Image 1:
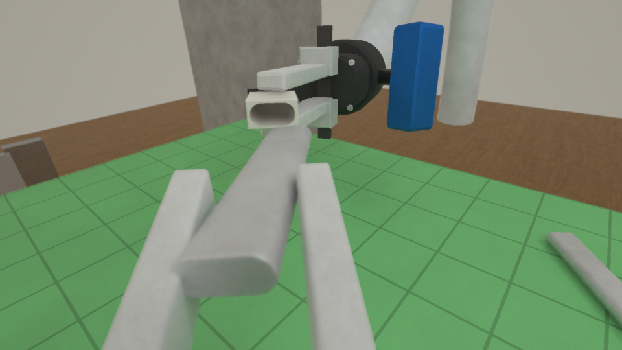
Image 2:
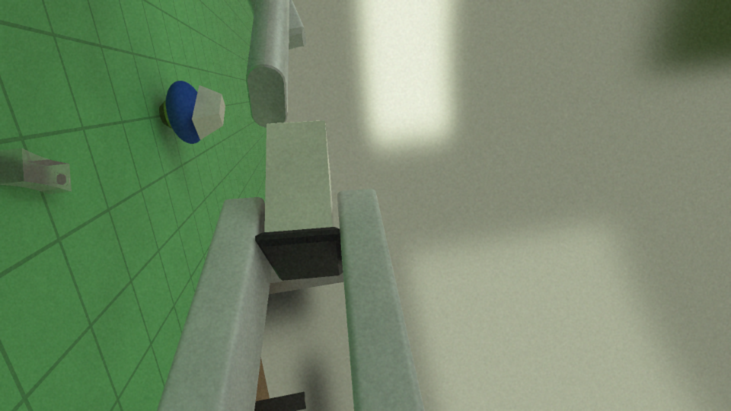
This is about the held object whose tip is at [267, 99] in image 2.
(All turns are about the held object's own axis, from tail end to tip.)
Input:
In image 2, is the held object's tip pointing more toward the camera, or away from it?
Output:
Toward
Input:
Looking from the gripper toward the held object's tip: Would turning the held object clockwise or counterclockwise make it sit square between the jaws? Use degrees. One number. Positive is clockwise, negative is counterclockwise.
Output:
6
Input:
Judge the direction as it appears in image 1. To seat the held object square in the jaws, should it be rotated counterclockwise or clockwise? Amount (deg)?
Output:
Clockwise, 6 degrees
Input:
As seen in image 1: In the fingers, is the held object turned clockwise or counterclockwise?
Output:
Counterclockwise
